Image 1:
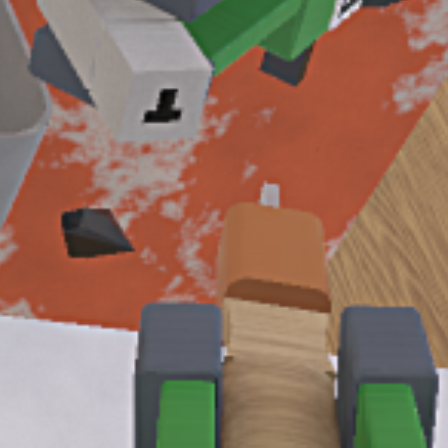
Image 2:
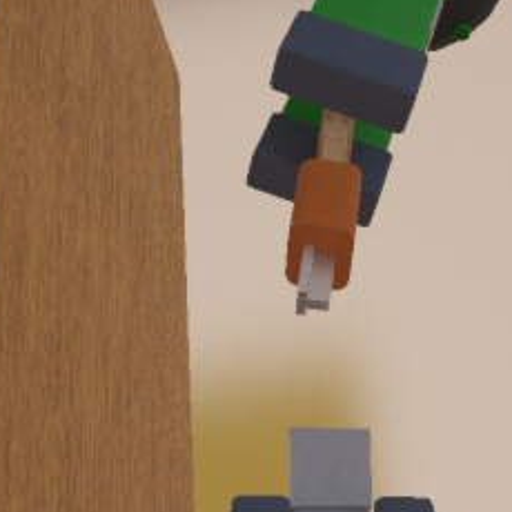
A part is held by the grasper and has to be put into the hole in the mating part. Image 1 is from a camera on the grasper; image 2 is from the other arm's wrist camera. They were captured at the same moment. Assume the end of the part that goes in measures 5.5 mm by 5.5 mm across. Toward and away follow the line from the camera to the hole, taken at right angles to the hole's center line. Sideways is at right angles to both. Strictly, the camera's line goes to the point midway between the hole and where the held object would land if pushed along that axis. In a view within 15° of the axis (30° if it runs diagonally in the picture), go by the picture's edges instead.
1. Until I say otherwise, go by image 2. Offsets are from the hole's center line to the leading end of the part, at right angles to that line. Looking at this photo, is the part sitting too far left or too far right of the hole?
It's sitting too far left.
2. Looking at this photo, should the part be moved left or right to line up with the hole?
It should be moved right.
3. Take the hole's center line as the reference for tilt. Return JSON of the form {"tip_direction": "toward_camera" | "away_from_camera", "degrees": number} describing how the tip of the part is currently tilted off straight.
{"tip_direction": "toward_camera", "degrees": 26.0}
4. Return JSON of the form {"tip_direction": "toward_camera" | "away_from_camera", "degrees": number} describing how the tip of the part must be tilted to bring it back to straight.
{"tip_direction": "away_from_camera", "degrees": 26.0}
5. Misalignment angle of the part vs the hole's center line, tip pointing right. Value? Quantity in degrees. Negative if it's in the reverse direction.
-5.7
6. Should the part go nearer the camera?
No
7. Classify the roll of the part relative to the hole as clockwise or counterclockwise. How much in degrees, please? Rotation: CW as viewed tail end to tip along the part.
counterclockwise, 0.6°
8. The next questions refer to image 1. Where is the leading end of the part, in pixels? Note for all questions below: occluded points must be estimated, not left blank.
[267, 199]
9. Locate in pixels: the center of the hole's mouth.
[165, 105]
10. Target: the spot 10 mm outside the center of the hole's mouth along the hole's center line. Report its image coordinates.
[190, 145]
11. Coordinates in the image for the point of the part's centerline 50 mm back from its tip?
[279, 413]
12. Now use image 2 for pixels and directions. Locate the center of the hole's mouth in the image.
[327, 438]
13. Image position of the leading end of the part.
[312, 304]
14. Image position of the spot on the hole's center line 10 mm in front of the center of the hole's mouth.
[326, 381]
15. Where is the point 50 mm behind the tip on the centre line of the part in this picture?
[336, 134]
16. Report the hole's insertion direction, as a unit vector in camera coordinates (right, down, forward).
[0.01, 0.97, -0.26]
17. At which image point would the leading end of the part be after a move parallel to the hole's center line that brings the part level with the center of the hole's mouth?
[314, 424]
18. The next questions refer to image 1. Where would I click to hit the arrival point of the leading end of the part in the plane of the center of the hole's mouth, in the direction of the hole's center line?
[212, 117]
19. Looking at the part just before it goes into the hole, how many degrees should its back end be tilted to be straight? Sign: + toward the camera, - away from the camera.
-22.2°
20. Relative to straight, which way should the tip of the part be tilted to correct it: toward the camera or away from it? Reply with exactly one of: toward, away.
toward
